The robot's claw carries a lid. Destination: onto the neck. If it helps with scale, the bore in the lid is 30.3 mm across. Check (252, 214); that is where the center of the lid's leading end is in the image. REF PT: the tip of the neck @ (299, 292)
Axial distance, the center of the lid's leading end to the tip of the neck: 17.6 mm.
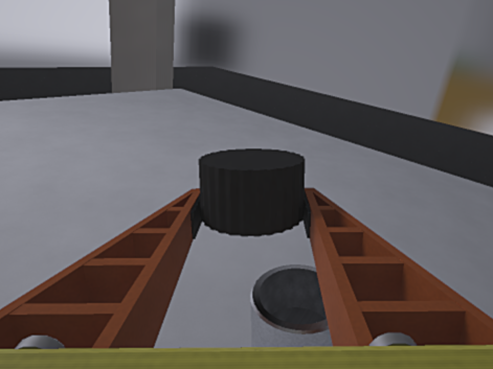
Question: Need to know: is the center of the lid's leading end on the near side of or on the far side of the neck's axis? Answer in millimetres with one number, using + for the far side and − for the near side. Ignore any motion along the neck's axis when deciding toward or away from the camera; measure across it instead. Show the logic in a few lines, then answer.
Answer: Leading end at (252, 214), neck at (299, 292)
Gap along the axis ≈ 17.6 mm
Pushed straight on, it lands at (253, 259)
Its miss has a component of 32.7 px to the far side
Scale that way ≈ 1.96 px/mm
Offset = 32.7 / 1.96 = 16.7 mm
Answer: 16.7
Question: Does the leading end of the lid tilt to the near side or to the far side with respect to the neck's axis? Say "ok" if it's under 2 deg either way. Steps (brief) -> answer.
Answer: If it were straight, the lid would be seen about 63° from end-on
It's seen about 68° from end-on
Its rear end leans 68 - 63 = 5° to the far side, so its leading end points to the near side
Answer: near side
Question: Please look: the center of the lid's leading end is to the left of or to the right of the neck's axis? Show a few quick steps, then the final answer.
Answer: Leading end at (252, 214), neck at (299, 292)
Gap along the axis ≈ 17.6 mm
Pushed straight on, it lands at (253, 259)
Its miss has a component of 45.4 px left
Scale that way ≈ 3.07 px/mm
Offset = 45.4 / 3.07 = 14.8 mm
Answer: left
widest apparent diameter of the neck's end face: 95 px
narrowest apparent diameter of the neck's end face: 65 px
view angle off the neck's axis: 51 deg
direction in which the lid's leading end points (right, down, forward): [0.00, 0.98, 0.20]
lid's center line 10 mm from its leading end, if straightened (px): (252, 186)
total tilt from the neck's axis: 5 deg
